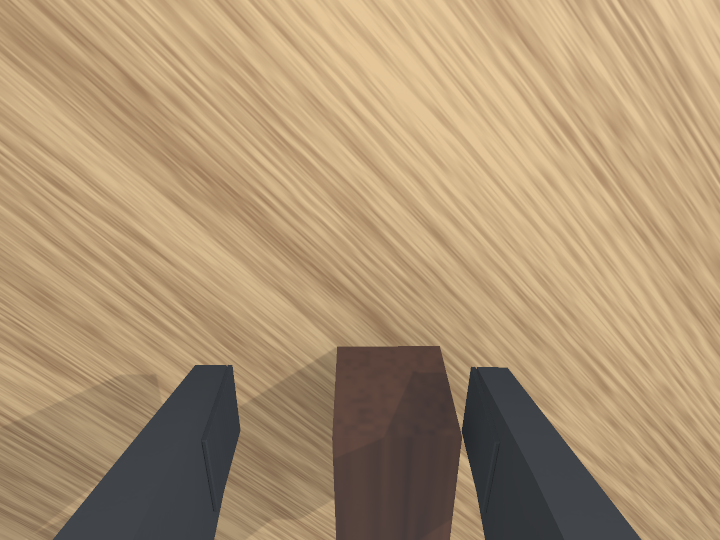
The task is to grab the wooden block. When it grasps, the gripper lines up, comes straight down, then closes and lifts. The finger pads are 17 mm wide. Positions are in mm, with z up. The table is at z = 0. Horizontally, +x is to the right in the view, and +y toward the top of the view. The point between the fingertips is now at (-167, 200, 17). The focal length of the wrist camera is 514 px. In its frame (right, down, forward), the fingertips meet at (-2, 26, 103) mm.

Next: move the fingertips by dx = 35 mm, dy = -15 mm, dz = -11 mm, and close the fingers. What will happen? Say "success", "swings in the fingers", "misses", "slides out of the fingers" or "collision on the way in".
collision on the way in

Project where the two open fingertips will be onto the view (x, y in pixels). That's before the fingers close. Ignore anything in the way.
(402, 415) and (597, 417)
